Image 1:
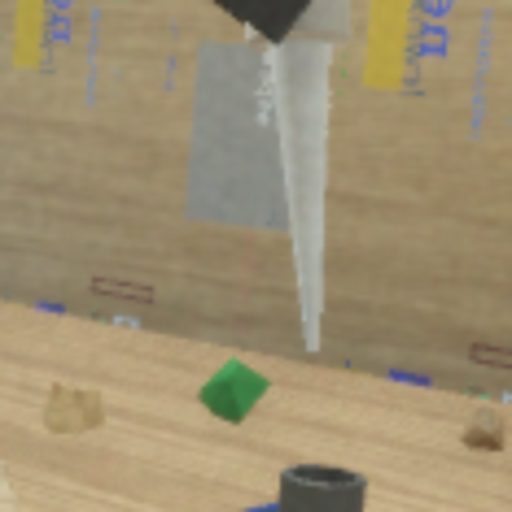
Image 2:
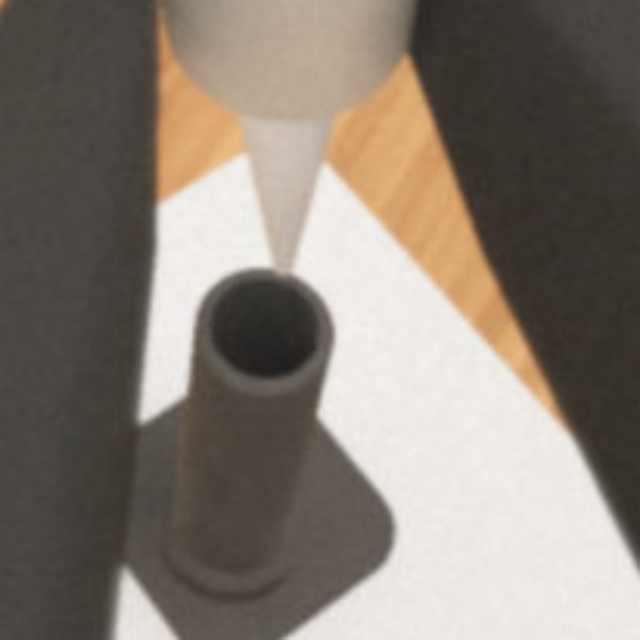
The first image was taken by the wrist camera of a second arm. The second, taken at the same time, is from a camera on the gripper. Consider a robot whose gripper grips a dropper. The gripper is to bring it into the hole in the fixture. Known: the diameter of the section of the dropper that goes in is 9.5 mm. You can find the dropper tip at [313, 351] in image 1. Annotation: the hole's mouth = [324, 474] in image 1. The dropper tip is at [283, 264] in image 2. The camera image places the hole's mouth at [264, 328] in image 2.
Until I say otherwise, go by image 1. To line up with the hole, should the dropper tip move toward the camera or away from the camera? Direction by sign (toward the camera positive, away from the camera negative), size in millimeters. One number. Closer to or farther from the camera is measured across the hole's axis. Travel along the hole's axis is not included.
0.2
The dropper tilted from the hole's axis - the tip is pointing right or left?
Right
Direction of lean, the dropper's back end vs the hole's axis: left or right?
Left
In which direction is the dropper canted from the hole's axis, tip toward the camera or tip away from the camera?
Toward
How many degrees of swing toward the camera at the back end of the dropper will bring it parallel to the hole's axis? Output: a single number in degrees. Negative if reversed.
5
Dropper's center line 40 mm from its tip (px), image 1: [301, 95]
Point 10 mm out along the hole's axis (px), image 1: [330, 413]
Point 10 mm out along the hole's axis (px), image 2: [273, 279]
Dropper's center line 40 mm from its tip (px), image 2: [287, 65]
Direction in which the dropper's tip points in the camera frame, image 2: [0.07, 0.48, 0.88]
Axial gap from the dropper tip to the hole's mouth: 19.5 mm
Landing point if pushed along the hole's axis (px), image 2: [265, 362]
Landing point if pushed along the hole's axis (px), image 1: [301, 471]
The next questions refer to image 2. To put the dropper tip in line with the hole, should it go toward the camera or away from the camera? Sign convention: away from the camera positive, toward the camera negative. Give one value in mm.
3.6
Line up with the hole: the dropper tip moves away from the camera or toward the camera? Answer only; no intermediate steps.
Away
